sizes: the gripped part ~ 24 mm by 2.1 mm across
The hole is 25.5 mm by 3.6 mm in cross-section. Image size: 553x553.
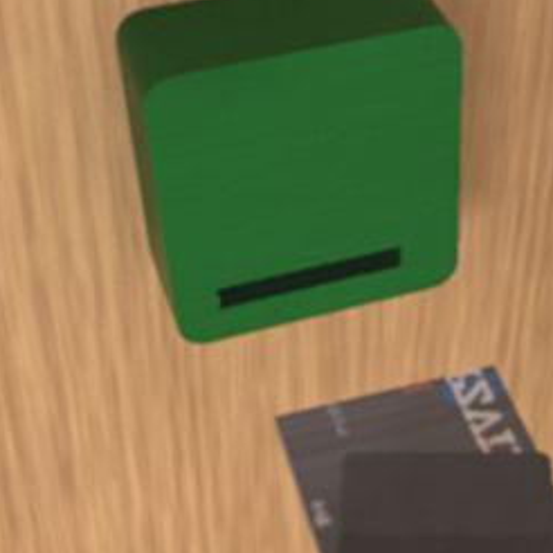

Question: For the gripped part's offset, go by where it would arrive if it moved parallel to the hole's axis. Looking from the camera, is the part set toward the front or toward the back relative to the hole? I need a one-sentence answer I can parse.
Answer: It is set toward the front.
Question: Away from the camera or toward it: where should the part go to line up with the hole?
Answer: Away from it
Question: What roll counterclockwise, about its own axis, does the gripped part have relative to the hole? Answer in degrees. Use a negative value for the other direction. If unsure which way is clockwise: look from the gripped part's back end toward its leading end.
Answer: 0
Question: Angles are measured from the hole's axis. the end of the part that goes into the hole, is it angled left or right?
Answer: right
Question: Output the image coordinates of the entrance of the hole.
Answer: (312, 278)
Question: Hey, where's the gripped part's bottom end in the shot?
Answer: (385, 395)
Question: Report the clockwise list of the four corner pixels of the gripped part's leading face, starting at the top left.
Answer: (273, 415), (493, 363), (492, 377), (275, 428)
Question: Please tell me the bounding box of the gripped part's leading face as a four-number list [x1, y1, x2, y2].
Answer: [273, 363, 493, 428]
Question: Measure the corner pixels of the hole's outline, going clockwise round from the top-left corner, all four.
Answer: (218, 289), (401, 246), (402, 267), (220, 310)
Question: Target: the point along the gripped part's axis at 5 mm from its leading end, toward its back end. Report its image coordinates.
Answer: (400, 429)
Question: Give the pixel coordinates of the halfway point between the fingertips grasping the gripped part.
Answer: (446, 518)
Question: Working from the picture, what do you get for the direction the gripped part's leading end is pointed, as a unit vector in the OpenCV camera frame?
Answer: [-0.31, -0.64, 0.70]
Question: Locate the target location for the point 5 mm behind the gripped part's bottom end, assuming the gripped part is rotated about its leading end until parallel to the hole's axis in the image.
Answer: (402, 428)
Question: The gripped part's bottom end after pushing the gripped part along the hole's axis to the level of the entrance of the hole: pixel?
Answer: (278, 180)
